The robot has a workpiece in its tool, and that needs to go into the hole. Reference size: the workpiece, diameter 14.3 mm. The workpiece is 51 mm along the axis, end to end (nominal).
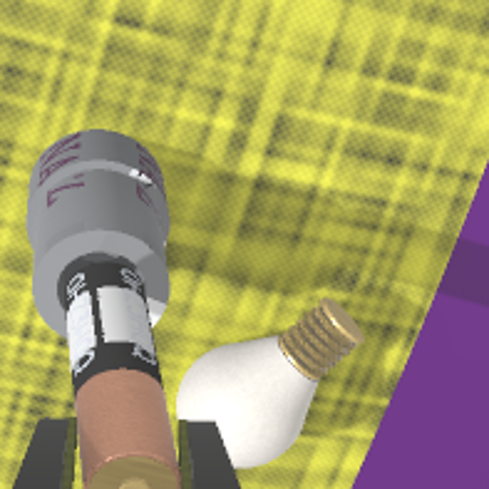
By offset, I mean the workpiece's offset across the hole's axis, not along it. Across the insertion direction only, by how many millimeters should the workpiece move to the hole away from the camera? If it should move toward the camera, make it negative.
+5.1 mm
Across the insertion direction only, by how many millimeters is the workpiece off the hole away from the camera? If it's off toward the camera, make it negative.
-5.1 mm
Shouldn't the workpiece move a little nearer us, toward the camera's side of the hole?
No
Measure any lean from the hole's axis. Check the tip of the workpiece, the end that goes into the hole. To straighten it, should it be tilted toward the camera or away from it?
Away from it
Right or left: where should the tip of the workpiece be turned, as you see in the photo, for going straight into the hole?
right
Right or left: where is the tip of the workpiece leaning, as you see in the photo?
left
